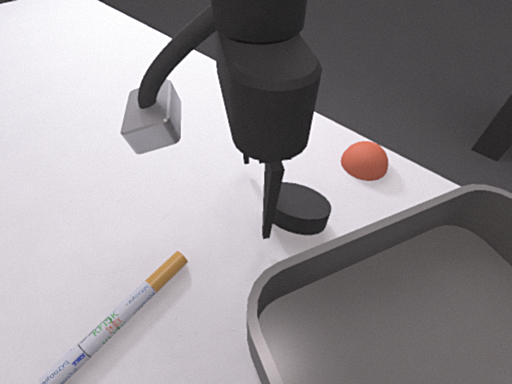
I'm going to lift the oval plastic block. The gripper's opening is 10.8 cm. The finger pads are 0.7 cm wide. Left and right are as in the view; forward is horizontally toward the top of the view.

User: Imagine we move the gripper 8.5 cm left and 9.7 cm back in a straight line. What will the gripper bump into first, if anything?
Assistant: Nothing
